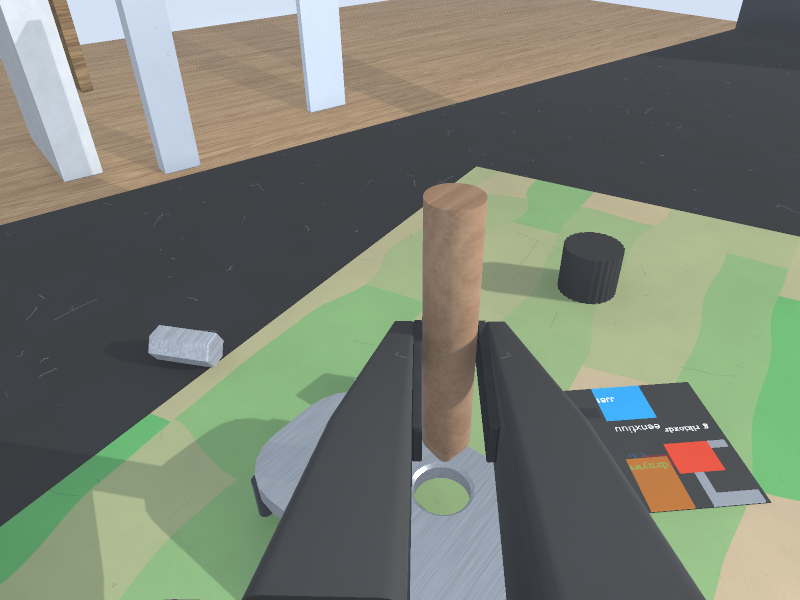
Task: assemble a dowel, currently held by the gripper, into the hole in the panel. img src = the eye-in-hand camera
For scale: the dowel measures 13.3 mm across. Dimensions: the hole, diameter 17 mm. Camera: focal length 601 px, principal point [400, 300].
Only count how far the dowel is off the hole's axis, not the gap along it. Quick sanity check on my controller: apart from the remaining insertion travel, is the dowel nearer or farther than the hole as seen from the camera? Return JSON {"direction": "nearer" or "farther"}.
{"direction": "farther"}
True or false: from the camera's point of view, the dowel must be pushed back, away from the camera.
False
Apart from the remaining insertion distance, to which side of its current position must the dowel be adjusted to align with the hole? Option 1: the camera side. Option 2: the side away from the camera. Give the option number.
1
